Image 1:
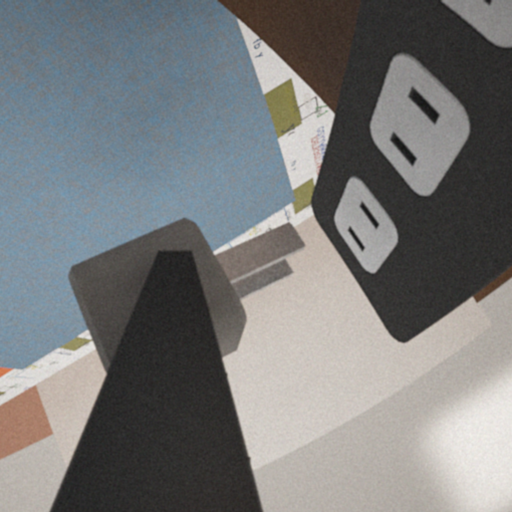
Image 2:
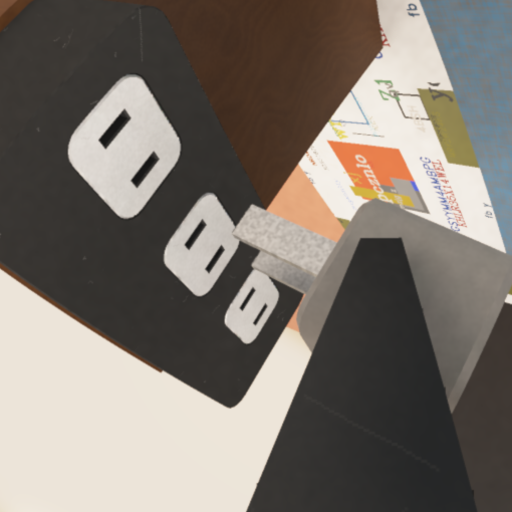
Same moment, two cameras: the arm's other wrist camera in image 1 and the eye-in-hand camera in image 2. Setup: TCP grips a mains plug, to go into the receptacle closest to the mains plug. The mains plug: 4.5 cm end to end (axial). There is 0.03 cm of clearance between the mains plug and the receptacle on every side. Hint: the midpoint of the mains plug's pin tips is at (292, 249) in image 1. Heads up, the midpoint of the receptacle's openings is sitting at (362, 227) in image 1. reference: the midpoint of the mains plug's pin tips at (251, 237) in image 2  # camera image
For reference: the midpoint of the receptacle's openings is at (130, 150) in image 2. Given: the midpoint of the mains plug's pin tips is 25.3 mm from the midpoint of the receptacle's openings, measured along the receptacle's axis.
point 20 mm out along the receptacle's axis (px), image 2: (206, 181)
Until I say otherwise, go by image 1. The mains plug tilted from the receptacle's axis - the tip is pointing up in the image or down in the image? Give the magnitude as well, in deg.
down, 1°
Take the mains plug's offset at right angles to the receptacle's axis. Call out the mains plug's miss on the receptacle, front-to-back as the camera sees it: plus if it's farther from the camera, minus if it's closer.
-13 mm
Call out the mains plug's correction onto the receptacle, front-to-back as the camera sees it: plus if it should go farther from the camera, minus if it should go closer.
+13 mm
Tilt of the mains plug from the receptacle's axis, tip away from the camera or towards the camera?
away
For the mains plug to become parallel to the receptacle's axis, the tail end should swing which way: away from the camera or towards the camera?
away
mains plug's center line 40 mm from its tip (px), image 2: (455, 333)
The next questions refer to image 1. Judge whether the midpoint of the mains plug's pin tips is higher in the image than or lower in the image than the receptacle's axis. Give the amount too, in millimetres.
higher, 3 mm
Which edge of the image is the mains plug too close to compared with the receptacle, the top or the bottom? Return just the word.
top
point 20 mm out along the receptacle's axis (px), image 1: (300, 259)
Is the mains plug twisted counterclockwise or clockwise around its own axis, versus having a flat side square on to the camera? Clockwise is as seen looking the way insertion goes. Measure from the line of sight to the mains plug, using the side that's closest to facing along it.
counterclockwise
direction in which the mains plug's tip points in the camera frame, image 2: [-0.88, -0.40, 0.26]
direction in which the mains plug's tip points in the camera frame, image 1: [0.91, -0.40, 0.11]
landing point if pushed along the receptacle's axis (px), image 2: (156, 194)
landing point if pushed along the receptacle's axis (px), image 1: (380, 204)
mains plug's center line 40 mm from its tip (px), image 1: (119, 328)
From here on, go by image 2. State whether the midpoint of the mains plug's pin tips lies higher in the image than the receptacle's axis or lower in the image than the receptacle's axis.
lower
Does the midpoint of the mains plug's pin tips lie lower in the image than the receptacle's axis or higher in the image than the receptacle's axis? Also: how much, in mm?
lower, 6 mm
